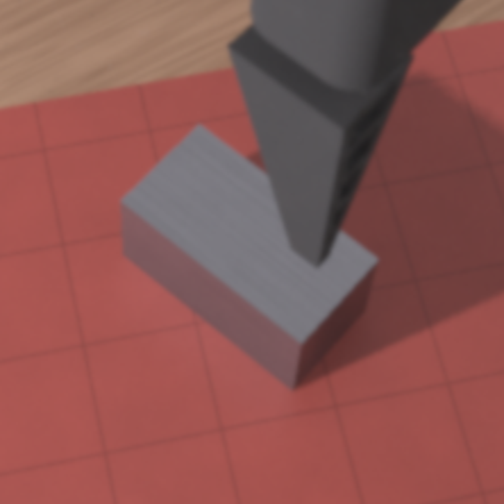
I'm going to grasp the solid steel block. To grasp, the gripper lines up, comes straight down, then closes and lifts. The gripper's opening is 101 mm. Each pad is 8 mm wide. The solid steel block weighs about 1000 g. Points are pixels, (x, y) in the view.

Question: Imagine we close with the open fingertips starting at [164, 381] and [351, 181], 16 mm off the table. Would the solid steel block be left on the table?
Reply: No.
